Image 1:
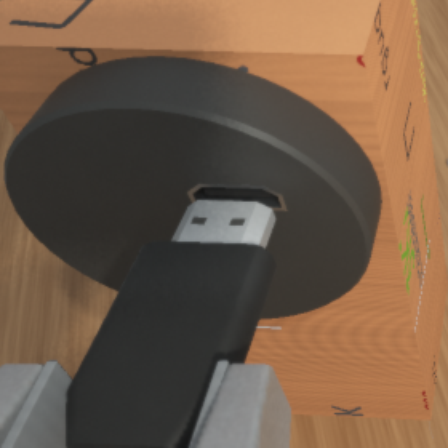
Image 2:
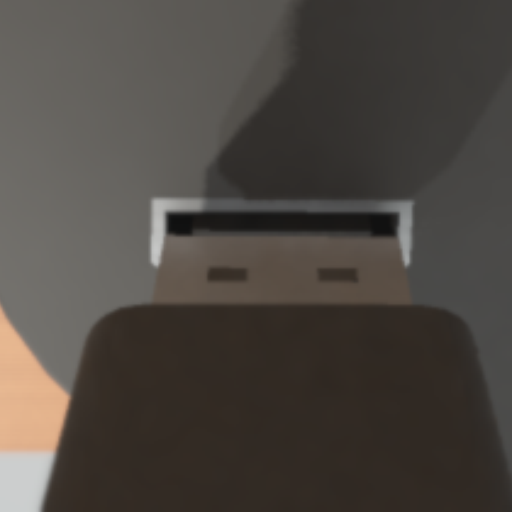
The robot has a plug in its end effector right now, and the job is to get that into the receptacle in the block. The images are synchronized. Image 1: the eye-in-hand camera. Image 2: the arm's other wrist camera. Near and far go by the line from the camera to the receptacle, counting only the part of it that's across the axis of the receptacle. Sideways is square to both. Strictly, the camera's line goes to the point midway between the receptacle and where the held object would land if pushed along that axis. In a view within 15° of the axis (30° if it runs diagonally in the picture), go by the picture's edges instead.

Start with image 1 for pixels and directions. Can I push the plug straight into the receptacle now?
Yes. It's lined up and straight, so slide it straight in.
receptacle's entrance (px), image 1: (236, 197)
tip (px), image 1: (231, 208)
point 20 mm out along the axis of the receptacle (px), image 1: (188, 307)
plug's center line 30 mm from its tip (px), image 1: (152, 392)
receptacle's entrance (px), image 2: (281, 248)
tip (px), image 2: (281, 269)
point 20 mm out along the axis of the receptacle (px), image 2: (282, 489)
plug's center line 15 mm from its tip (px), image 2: (281, 447)
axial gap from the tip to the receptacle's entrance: 2.3 mm
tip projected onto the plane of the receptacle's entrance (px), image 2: (281, 248)
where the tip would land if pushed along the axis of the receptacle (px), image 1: (236, 197)
